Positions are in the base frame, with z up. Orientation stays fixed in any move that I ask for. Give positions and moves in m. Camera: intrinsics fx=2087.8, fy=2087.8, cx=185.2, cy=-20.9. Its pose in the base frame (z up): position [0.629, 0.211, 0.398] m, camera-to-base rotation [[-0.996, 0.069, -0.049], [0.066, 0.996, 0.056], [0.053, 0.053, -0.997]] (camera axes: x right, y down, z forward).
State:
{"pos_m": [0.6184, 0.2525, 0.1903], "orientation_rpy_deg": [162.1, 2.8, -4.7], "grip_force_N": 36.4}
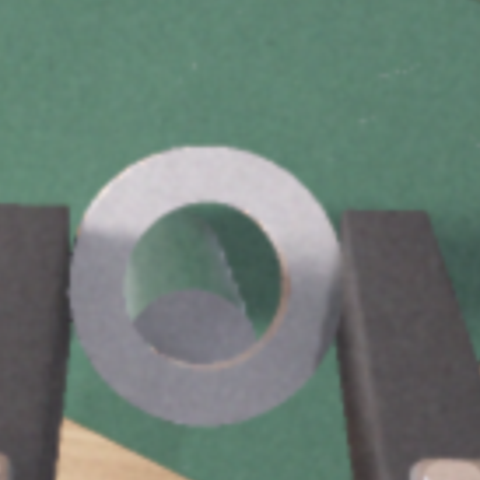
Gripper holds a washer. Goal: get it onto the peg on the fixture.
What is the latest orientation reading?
[162.1, 2.8, -4.7]

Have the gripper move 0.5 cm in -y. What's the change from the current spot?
[0.0000, -0.0050, 0.0000]
